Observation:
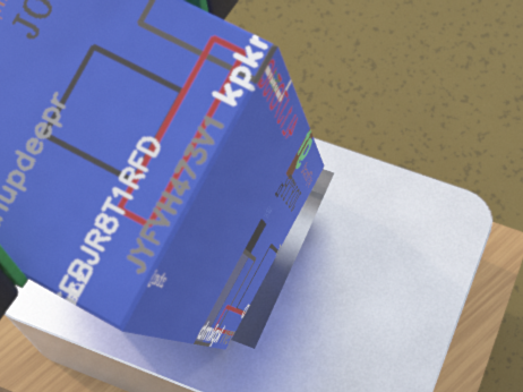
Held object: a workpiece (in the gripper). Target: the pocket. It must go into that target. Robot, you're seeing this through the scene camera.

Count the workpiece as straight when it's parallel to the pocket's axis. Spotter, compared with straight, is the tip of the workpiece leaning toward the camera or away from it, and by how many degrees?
Away from the camera, 14.2°
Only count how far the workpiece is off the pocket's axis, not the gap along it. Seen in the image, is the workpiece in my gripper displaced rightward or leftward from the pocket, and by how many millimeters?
Leftward, 3.0 mm
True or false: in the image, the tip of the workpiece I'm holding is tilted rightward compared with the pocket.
True
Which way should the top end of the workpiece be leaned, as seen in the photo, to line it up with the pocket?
Right
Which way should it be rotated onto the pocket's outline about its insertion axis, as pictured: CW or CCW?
CCW
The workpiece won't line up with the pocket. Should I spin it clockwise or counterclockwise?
Spin it 7.3° counterclockwise.
